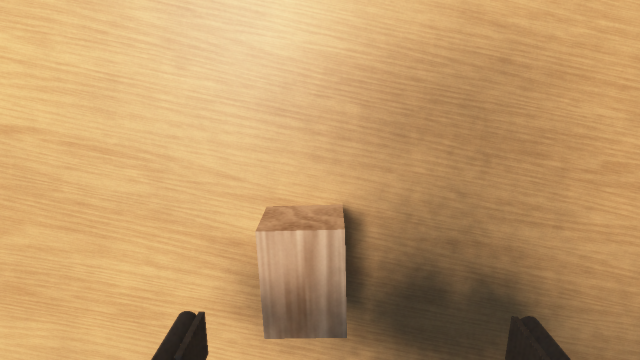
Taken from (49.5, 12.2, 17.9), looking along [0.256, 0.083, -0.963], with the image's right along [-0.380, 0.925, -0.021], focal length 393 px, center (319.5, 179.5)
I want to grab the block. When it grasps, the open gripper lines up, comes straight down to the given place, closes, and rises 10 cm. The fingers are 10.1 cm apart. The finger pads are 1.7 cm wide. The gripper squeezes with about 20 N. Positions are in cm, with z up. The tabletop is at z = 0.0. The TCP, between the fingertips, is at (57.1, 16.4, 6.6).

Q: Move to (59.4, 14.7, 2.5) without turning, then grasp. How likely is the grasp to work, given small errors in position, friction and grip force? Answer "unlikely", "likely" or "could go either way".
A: likely

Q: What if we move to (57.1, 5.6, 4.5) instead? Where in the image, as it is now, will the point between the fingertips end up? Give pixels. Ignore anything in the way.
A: (80, 197)
